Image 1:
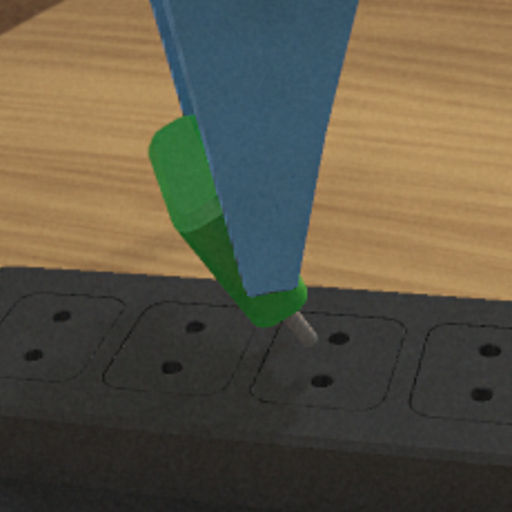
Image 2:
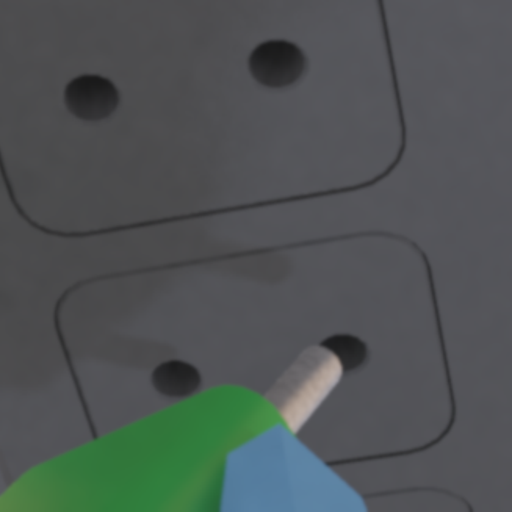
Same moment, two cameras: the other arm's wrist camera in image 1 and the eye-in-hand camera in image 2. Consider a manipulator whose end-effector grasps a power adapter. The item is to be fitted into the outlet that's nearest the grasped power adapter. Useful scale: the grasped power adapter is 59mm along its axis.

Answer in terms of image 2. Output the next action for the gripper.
Tilt the power adapter's tail end 27° right and 13° away from the camera, pivoting on its tip. Twist it 28° clockwise, as seen from its tail end. Shift the power adapter 0.6 mm right and 7.7 mm away from the camera. Then guide it straight in.

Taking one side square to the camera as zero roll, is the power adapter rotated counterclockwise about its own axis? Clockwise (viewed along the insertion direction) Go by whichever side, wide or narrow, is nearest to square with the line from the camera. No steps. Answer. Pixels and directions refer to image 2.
No
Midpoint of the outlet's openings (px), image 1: x=330, y=358
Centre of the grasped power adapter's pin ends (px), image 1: x=298, y=313
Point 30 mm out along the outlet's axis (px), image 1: x=324, y=253
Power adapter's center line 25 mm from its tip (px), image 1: x=253, y=255
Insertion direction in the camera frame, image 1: [-0.01, 0.83, 0.56]
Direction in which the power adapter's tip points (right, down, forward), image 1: [0.31, 0.50, 0.80]
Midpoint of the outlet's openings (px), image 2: x=258, y=368
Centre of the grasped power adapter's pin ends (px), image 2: x=253, y=393
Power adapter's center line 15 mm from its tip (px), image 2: x=184, y=469
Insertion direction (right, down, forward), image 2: [0.03, -0.52, 0.86]
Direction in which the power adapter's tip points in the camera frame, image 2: [0.49, -0.30, 0.82]
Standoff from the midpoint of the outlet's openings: 12.0 mm
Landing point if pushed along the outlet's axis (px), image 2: x=250, y=315
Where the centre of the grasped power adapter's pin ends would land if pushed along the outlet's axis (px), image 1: x=301, y=354
